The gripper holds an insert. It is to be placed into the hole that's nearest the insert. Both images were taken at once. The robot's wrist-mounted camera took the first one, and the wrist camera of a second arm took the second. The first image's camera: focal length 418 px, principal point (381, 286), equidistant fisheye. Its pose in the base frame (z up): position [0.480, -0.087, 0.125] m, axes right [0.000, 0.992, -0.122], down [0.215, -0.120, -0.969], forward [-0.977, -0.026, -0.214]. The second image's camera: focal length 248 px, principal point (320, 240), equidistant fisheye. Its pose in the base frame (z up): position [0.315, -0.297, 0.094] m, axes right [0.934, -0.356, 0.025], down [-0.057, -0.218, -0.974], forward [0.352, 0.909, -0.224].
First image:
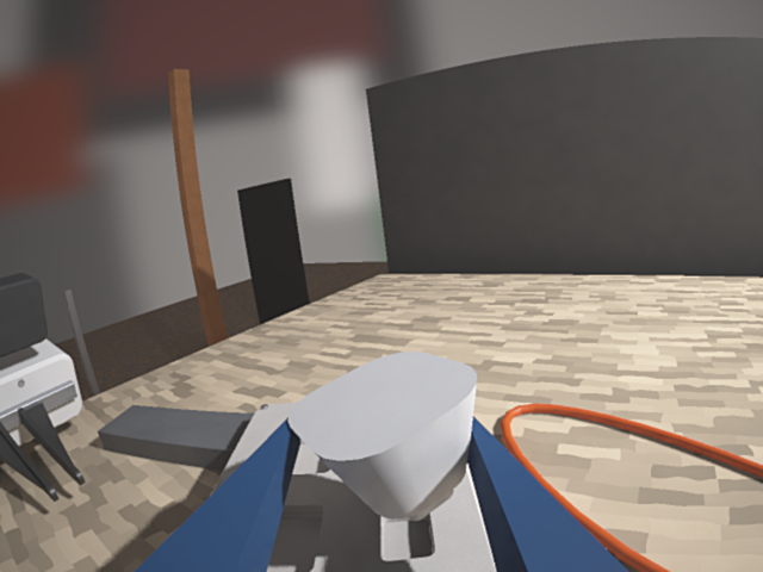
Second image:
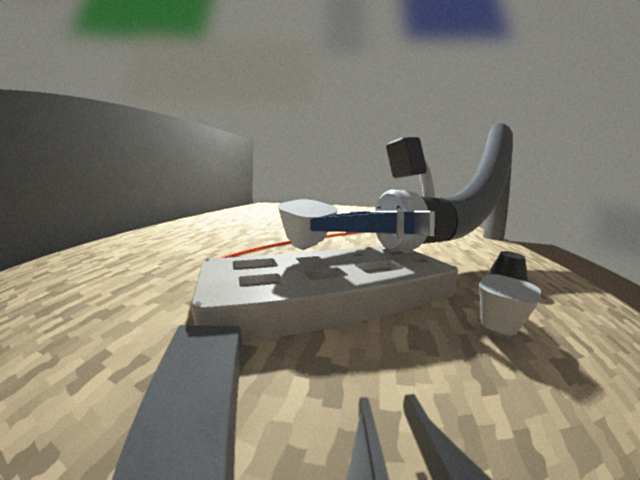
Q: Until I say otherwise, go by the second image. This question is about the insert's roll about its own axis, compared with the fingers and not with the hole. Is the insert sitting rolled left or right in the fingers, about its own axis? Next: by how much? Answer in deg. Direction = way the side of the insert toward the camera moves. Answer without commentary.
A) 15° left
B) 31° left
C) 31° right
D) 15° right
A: C
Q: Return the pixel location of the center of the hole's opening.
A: (309, 259)
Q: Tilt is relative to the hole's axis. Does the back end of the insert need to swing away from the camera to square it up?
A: Yes
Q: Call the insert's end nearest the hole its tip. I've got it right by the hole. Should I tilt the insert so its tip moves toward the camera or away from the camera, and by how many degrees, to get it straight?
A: Tip toward the camera, 11°
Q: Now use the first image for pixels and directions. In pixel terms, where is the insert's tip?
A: (415, 493)
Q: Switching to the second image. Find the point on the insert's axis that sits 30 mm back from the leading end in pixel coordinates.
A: (307, 213)
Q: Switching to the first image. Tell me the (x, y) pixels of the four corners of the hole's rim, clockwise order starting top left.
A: (380, 509), (426, 504), (433, 554), (380, 559)
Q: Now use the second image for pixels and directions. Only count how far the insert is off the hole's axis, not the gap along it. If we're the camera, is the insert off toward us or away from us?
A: away from us
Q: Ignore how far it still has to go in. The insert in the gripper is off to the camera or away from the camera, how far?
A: Away from the camera, 3 mm.
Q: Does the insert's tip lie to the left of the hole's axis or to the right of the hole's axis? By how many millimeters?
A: Left, 5 mm
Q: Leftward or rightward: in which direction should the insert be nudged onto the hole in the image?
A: Rightward
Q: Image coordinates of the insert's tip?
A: (305, 244)
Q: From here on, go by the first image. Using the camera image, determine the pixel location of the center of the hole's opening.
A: (405, 530)
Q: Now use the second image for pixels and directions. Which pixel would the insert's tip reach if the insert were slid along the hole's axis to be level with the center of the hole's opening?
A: (304, 258)
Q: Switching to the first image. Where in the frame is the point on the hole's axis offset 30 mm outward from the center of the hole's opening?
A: (394, 457)
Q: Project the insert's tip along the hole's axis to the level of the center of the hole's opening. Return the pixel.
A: (418, 522)
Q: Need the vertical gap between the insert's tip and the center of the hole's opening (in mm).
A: 13 mm
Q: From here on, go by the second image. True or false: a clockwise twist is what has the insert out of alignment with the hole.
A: False
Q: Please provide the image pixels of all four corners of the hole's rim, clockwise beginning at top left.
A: (295, 257), (318, 255), (324, 260), (300, 262)
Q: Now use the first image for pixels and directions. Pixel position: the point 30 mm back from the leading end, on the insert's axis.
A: (383, 413)
